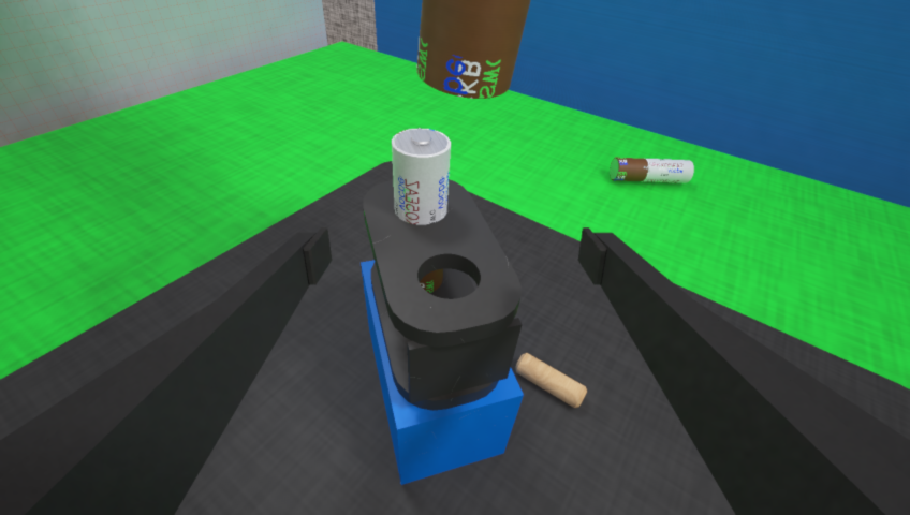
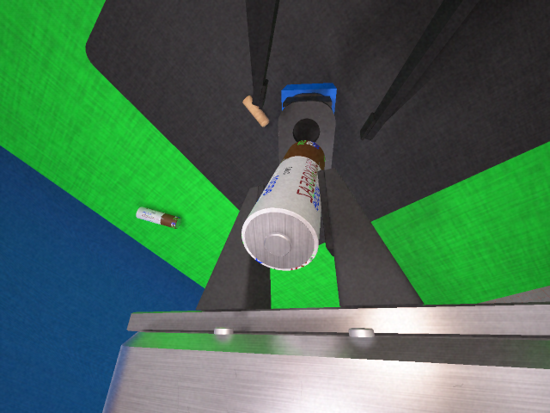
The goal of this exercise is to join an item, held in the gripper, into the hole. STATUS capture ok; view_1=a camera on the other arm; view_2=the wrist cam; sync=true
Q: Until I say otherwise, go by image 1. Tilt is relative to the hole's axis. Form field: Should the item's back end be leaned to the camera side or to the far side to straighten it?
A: The back end should be leaned 2.4° to the far side.
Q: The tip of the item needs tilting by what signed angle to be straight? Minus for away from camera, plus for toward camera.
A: +2.4°
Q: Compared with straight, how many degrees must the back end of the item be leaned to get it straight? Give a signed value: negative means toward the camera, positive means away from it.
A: +2.4°
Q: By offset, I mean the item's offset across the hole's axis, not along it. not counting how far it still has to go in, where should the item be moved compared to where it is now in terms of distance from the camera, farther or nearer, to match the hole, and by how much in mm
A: farther, 4.1 mm
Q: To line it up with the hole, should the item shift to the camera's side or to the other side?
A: the other side
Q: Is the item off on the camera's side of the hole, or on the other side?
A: the camera's side
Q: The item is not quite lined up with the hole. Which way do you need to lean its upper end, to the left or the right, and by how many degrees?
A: To the left, 5.0°
